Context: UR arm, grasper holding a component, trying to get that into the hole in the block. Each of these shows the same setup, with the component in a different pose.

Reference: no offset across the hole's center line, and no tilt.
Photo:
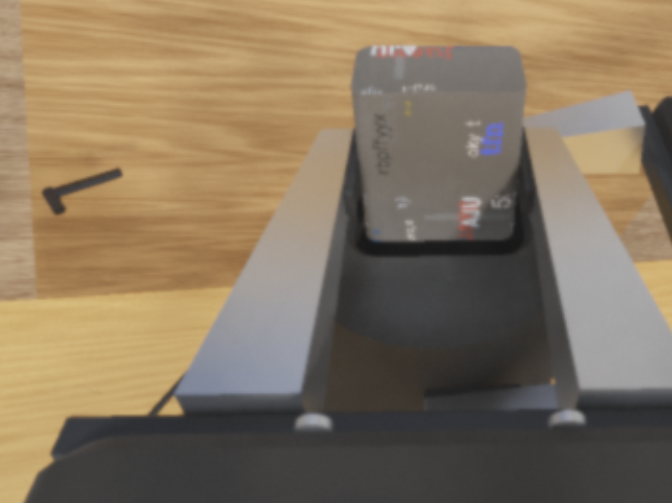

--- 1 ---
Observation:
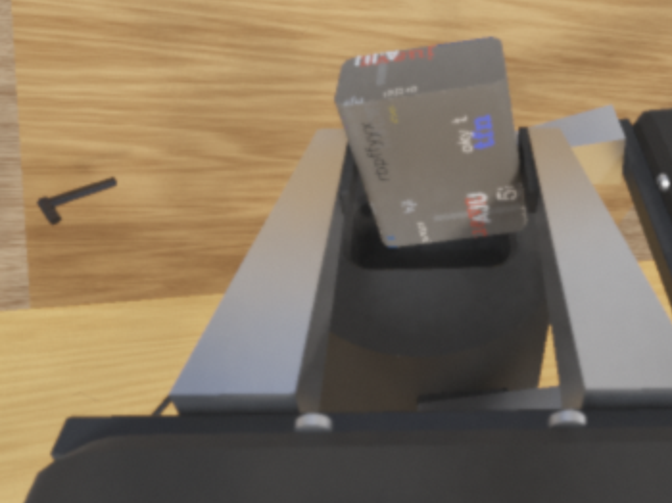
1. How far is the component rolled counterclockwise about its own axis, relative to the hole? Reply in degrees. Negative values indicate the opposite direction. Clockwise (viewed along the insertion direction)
-1
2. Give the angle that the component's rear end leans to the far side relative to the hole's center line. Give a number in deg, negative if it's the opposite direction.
0
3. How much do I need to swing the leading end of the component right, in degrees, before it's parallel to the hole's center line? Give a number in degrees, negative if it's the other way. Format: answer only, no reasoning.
-10
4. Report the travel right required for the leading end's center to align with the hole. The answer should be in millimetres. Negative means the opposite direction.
-6.1
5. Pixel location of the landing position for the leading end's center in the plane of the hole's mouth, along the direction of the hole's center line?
(453, 239)

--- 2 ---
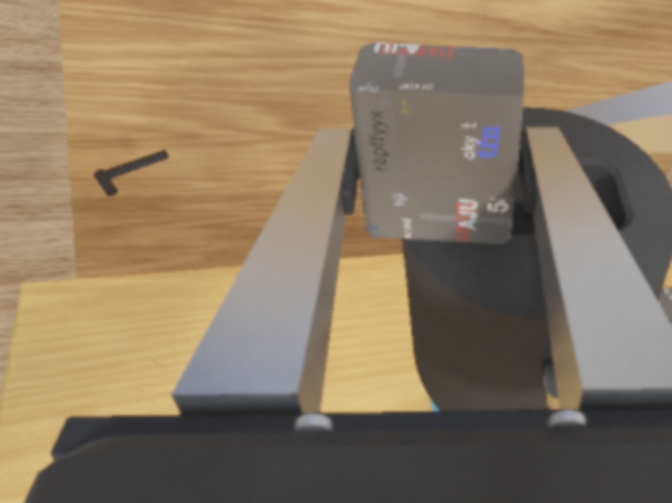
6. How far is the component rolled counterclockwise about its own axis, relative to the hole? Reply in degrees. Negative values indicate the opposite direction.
-5
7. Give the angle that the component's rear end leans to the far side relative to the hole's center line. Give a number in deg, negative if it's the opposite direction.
2
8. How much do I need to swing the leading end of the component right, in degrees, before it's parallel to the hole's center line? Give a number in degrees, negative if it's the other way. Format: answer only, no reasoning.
1
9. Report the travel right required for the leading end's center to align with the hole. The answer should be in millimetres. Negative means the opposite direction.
26.3
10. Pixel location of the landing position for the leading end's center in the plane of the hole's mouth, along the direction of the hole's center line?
(439, 221)

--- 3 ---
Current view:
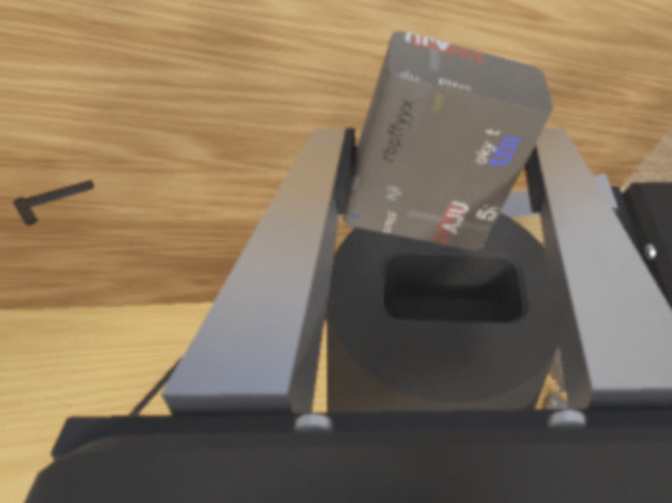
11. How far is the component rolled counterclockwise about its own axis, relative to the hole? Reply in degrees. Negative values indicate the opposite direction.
-2
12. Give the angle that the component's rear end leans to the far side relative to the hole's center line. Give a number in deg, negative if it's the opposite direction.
2
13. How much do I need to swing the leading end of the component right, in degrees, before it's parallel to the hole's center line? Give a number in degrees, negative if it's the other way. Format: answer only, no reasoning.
11
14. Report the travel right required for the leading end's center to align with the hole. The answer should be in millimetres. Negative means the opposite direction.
13.5
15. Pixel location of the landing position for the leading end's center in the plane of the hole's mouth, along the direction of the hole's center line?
(403, 312)

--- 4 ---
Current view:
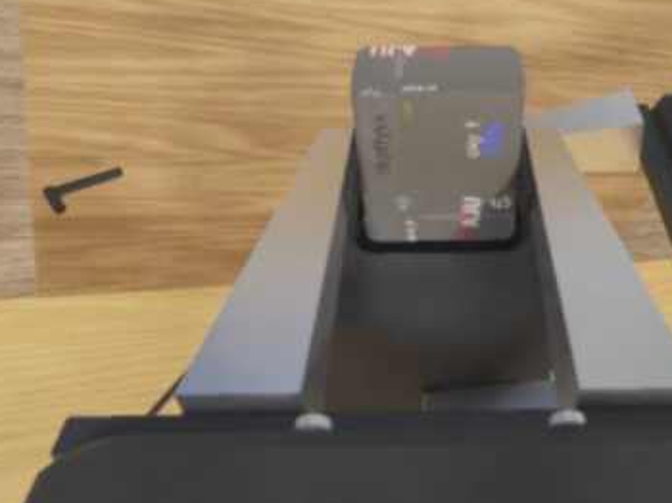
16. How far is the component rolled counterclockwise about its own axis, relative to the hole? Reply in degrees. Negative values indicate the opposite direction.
0
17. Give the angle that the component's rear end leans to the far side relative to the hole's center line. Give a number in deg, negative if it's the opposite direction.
0
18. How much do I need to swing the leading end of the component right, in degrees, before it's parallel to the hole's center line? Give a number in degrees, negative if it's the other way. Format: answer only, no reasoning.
0
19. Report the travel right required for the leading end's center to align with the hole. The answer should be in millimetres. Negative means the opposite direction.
-0.2
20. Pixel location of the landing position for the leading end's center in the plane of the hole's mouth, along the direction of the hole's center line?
(439, 213)

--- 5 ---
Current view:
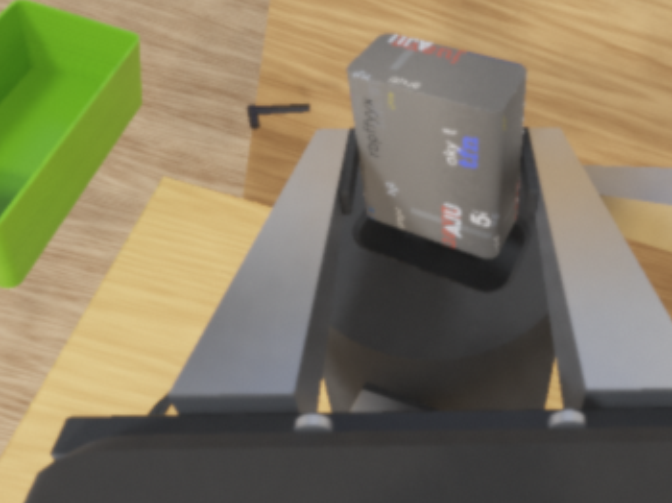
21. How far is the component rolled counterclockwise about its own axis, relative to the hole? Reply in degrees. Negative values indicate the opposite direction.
-1
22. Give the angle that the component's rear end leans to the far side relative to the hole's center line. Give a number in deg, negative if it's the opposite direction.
0
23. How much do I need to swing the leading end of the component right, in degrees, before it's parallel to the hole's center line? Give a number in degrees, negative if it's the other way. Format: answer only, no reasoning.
-1
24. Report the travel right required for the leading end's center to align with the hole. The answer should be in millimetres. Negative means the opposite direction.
0.0
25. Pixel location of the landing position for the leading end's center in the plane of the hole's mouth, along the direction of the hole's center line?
(441, 237)

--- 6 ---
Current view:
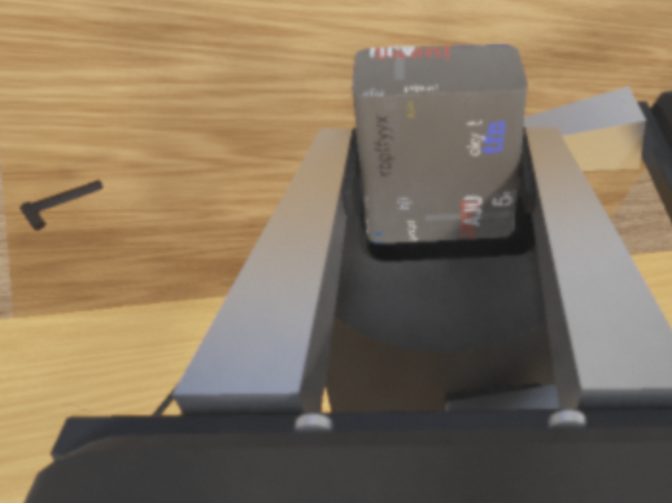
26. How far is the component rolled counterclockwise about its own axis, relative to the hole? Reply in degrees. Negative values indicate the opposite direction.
0
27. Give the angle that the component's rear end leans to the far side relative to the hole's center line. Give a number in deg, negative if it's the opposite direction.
0
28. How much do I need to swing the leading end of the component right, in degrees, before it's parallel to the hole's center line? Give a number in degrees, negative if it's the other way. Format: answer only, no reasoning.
0
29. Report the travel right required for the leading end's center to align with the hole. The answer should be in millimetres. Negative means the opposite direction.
2.7
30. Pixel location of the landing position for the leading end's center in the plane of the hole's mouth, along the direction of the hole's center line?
(439, 213)

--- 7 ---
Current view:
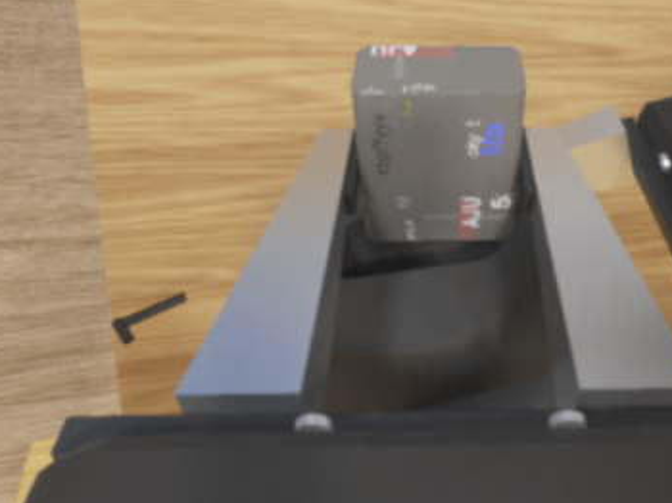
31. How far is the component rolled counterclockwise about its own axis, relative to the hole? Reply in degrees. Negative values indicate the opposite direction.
0
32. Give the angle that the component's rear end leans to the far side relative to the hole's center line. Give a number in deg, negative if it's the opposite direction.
-12
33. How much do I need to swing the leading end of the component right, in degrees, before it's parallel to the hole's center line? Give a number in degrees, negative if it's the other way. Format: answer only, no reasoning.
8
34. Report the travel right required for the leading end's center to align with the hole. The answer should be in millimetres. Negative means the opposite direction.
-7.2
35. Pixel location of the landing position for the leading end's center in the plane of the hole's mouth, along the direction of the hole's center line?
(442, 228)
